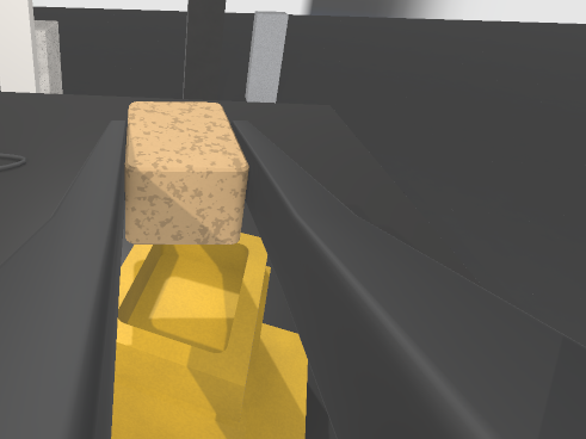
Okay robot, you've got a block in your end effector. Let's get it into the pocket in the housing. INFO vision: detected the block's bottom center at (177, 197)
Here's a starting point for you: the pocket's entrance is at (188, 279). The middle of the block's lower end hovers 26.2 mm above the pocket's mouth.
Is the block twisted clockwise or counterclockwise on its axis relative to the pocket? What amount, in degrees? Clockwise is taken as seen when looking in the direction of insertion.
21° counterclockwise
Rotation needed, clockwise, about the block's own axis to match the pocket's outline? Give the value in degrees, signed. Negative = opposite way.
21
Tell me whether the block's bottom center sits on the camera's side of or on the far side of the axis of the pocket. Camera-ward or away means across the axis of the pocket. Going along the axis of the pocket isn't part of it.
far side
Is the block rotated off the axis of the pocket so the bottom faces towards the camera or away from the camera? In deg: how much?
0°
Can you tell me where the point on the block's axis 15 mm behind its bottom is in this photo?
(179, 160)
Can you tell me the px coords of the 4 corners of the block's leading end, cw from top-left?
(130, 162), (213, 163), (238, 244), (127, 244)
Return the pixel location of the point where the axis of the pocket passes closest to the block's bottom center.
(193, 217)
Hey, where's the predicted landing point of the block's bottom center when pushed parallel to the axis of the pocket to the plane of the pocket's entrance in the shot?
(174, 257)
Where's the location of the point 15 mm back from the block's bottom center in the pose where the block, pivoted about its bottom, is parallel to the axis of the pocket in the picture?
(179, 160)
